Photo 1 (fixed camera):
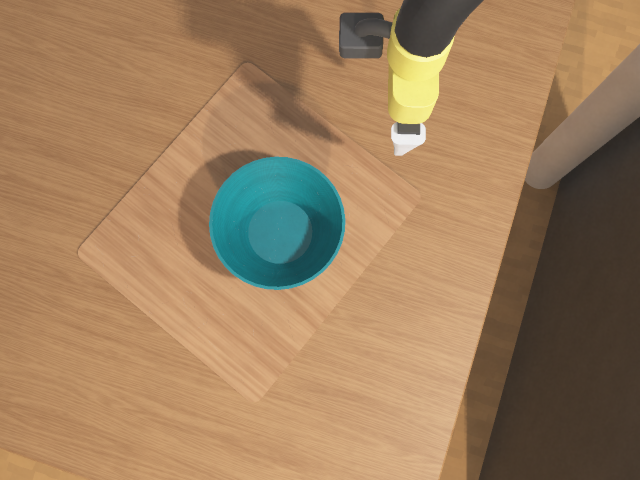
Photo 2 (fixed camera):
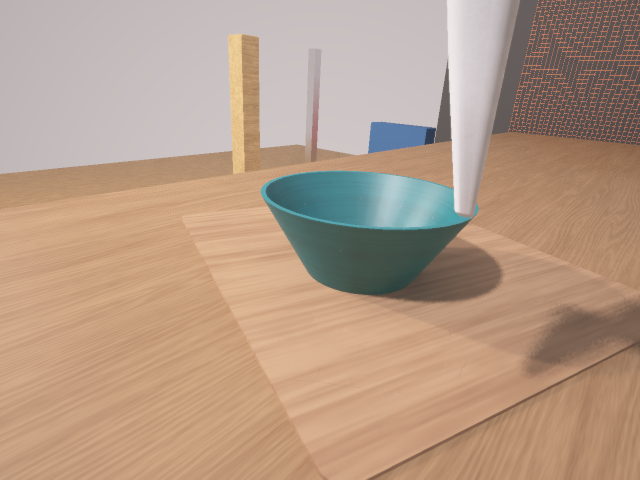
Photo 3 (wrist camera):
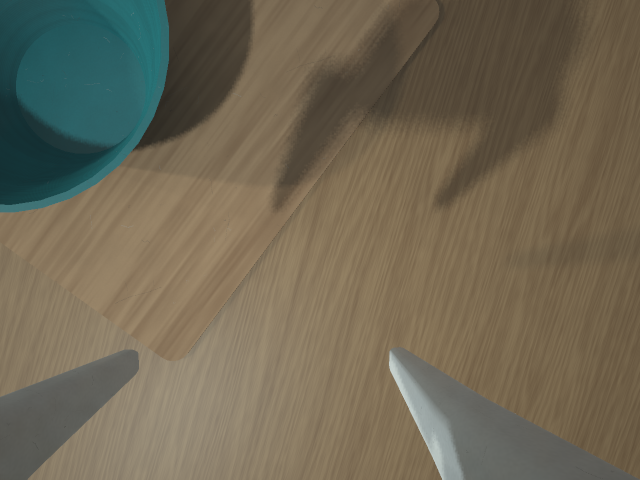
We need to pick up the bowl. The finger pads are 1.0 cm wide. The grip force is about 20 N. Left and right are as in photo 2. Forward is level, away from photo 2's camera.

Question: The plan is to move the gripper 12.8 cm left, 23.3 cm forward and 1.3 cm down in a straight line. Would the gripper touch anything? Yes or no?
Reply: No
